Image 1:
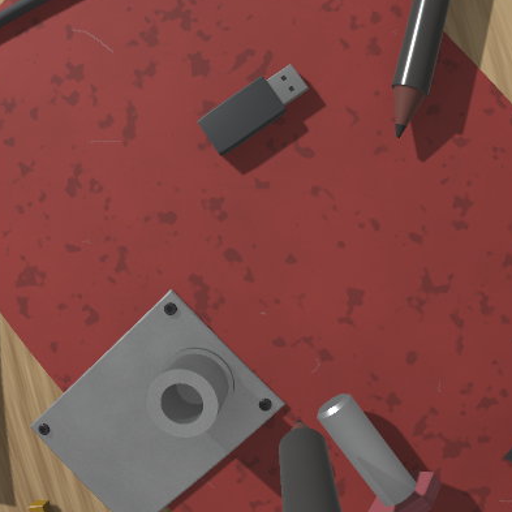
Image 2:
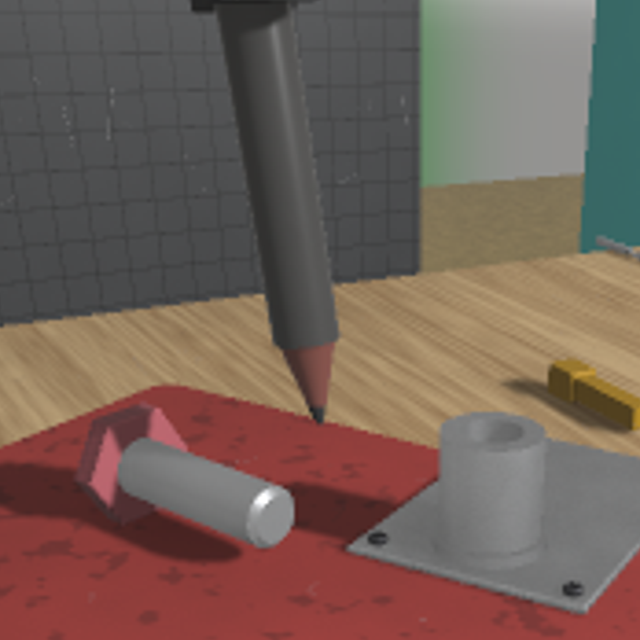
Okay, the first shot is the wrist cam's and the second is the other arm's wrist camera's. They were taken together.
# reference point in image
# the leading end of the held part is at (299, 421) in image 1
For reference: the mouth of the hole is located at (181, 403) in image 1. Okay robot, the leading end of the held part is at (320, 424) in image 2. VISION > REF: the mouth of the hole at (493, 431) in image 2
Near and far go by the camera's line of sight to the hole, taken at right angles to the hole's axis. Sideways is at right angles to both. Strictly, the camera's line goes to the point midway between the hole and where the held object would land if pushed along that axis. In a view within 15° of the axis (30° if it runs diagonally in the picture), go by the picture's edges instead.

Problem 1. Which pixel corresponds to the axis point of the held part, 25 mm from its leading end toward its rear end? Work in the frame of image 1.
(304, 457)
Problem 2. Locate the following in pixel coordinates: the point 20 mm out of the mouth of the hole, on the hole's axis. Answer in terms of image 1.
(168, 421)
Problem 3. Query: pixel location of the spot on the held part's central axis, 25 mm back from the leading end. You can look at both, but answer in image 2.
(302, 314)
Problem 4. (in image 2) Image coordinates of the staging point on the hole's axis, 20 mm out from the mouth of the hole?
(495, 349)
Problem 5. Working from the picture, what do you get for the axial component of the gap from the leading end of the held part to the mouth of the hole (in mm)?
4.1 mm
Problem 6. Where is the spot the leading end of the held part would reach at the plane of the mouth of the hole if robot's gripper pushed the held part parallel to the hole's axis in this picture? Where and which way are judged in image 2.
(321, 441)
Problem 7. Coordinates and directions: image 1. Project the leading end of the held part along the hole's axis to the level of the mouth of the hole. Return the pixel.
(299, 418)
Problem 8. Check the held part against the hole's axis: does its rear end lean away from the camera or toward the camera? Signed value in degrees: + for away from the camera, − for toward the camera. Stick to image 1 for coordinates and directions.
6
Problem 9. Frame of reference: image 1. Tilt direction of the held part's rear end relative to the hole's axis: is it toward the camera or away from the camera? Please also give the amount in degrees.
Away, 6 degrees
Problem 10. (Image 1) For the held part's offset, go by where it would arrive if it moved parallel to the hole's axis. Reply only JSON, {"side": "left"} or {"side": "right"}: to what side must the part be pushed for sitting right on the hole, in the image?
{"side": "left"}
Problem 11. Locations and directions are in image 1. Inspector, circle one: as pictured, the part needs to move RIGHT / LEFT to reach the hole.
Left
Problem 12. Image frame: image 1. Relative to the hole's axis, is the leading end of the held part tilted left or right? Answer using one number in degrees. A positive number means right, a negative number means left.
-7
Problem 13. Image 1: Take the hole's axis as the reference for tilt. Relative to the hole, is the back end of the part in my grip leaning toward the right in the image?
Yes
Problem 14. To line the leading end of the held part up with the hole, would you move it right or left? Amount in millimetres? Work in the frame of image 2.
Right, 40.6 mm
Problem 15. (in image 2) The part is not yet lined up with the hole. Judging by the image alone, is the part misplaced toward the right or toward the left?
Toward the left
